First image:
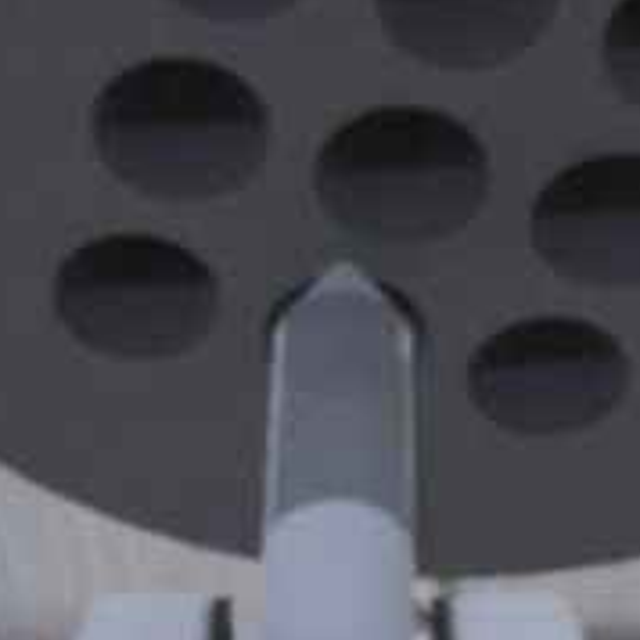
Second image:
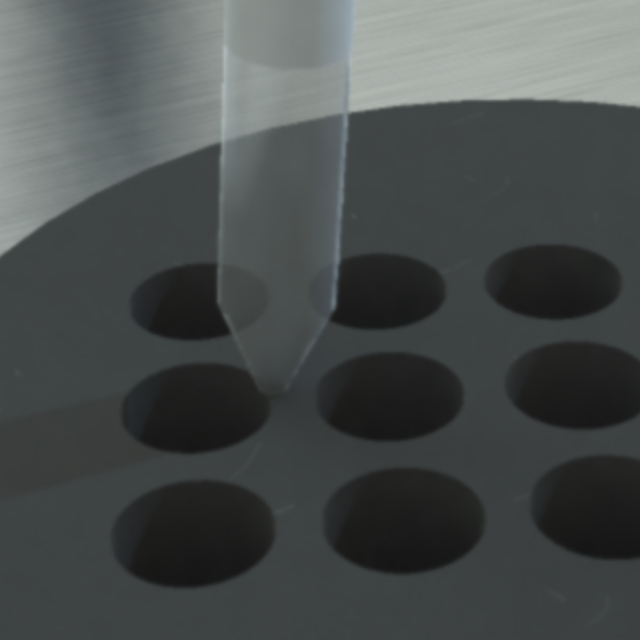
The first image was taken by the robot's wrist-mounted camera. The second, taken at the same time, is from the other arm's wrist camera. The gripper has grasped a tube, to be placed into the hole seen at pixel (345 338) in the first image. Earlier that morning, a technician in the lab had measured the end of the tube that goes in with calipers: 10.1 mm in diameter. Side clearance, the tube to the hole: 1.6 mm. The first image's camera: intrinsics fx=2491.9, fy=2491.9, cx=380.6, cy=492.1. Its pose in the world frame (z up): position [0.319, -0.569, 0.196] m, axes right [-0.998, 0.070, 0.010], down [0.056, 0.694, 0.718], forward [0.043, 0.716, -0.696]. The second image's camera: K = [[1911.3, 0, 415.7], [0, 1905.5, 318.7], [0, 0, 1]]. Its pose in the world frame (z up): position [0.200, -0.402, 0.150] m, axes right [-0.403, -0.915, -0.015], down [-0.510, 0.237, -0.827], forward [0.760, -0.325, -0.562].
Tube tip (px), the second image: (272, 387)
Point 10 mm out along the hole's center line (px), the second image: (187, 311)
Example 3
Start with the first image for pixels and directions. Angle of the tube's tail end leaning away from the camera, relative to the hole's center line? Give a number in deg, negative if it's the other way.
-5.8
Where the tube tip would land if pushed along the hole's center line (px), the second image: (272, 390)
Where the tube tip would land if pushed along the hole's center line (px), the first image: (344, 272)
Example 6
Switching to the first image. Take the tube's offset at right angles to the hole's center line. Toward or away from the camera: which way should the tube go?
Away from the camera
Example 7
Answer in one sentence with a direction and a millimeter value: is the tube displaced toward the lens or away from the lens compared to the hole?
It is displaced 7 mm toward the lens.
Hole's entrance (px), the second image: (196, 406)
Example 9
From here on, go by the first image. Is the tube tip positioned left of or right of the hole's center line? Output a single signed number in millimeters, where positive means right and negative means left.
0
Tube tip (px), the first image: (344, 274)
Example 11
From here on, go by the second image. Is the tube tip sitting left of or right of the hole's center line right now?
Right
